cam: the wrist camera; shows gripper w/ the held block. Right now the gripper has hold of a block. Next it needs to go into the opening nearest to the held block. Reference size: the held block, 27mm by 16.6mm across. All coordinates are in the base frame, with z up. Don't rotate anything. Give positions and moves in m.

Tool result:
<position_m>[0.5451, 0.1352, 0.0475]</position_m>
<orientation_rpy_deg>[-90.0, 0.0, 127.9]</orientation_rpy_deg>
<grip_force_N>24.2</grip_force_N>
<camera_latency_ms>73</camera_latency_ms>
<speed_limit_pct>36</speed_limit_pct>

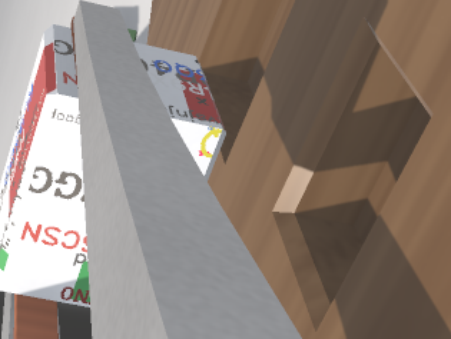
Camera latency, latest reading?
73 ms

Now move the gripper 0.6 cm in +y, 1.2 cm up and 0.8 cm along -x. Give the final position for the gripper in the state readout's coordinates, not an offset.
[0.5371, 0.1412, 0.0595]

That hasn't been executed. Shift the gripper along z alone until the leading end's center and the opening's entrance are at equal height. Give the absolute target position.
[0.5451, 0.1352, 0.0283]
